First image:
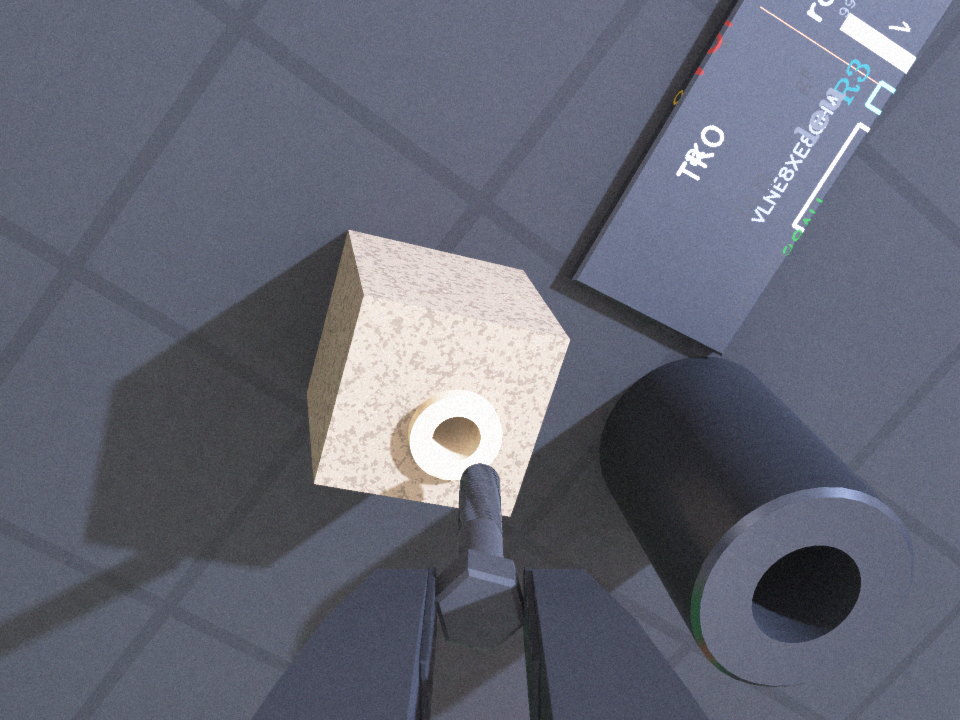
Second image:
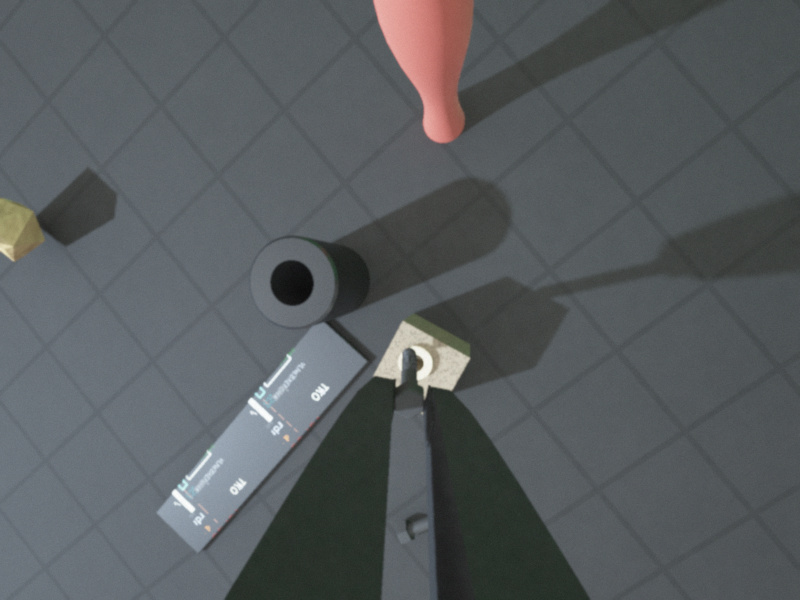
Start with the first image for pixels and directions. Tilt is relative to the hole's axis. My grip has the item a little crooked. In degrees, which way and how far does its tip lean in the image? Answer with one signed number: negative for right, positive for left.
-7°
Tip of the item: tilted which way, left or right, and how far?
7° to the right
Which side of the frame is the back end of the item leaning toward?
Left
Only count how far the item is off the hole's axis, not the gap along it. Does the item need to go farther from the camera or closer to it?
Closer to the camera, by 5.0 mm.
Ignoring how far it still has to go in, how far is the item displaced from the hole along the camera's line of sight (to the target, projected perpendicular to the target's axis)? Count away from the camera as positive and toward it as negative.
+5.0 mm
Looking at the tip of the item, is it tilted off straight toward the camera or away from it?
Away
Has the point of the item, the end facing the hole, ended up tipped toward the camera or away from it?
Away from it
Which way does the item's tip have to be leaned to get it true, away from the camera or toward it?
Toward
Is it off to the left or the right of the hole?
right
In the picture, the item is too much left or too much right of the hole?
Too much right
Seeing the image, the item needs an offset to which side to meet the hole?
The left
